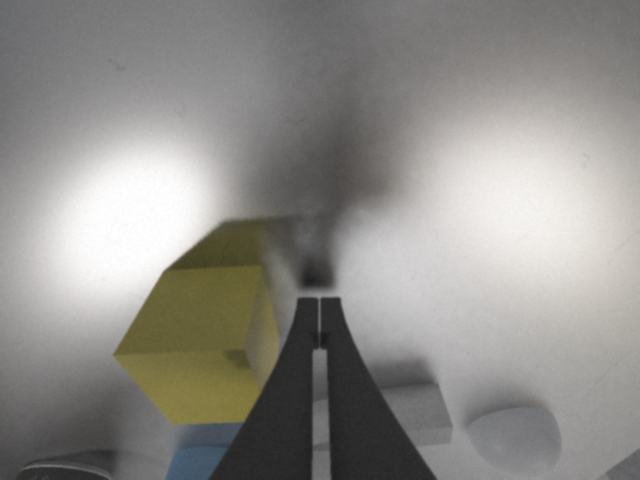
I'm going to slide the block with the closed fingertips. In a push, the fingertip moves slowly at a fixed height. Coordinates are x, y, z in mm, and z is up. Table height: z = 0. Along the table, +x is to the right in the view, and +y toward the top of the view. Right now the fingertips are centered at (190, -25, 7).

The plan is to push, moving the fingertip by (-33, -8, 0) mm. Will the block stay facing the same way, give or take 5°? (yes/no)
yes

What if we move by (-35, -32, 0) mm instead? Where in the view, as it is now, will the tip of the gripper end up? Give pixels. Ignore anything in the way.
(246, 351)

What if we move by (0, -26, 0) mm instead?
(319, 343)
